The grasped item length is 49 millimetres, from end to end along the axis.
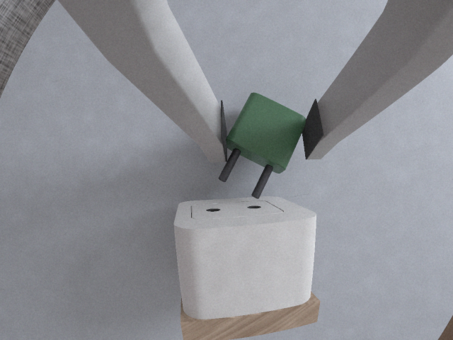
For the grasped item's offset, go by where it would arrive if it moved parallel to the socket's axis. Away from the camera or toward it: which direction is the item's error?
Away from the camera.

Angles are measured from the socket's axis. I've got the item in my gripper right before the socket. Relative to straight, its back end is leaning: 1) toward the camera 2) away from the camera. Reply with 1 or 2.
2

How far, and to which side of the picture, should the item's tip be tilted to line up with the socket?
29° to the right

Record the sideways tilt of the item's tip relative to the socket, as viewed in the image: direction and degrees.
Left, 29°

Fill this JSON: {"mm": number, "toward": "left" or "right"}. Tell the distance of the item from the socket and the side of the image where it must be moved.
{"mm": 2.3, "toward": "left"}

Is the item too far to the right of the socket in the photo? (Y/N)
Y
